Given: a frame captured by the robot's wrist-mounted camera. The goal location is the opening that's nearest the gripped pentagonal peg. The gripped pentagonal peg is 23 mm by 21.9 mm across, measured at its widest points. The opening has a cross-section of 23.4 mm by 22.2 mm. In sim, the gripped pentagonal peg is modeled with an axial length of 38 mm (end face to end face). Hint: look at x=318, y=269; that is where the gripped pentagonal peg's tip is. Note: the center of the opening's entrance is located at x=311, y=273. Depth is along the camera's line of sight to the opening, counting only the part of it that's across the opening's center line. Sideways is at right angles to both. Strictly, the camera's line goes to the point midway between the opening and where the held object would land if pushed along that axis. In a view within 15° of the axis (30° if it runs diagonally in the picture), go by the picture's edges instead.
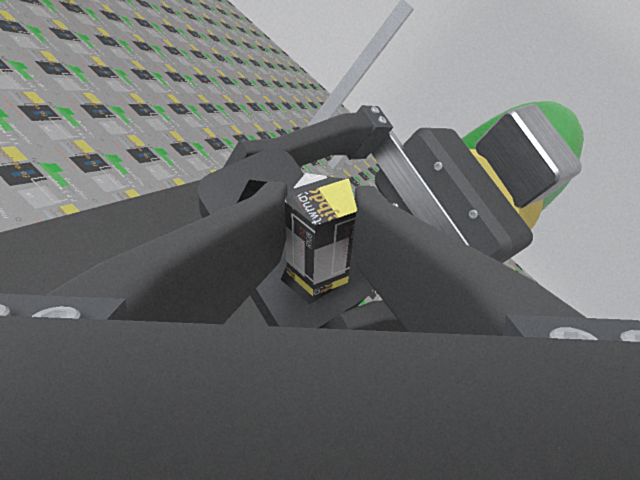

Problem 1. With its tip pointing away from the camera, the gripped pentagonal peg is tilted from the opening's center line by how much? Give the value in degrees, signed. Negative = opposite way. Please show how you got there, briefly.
Tip at x=318, y=269
30 mm back along its center line: x=321, y=215
If it were straight, that would be at x=337, y=237
The difference has a component of 14.0 px away from the camera
At about 2.72 px/mm, that's 14.0 / 2.72 = 5.1 mm
Its rear end leans asin(5.1 / 30) = 10° that way, so its tip points towards the camera
Final answer: -10
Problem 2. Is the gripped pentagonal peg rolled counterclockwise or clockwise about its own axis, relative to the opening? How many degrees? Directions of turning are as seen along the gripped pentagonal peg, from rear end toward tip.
10° clockwise
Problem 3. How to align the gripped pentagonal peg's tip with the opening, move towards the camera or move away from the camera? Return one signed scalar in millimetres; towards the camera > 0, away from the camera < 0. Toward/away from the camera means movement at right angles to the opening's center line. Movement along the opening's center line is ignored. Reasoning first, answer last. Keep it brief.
Tip at x=318, y=269, opening at x=311, y=273
Gap along the axis ≈ 4.7 mm
Pushed straight in, it lands at x=316, y=273
Its miss has a component of 2.3 px away from the camera
Scale that way ≈ 2.4 px/mm
Offset = 2.3 / 2.4 = 1.0 mm
Final answer: 1.0
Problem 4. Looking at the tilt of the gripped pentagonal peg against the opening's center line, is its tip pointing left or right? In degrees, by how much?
16° right
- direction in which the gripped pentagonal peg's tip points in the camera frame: [-0.03, 0.64, 0.77]
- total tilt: 19°
